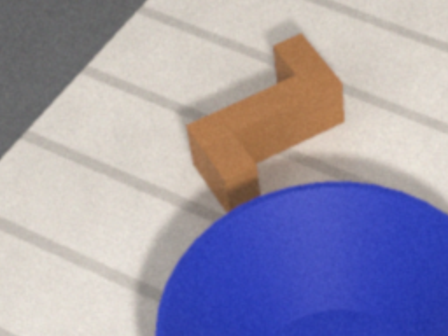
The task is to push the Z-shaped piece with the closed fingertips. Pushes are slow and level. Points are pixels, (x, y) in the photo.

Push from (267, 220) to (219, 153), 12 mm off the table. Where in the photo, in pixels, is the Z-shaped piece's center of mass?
(267, 123)

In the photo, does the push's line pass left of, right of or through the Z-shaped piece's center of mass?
Left of it

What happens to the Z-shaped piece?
It slides, and turns clockwise by about 30° (seen from above).
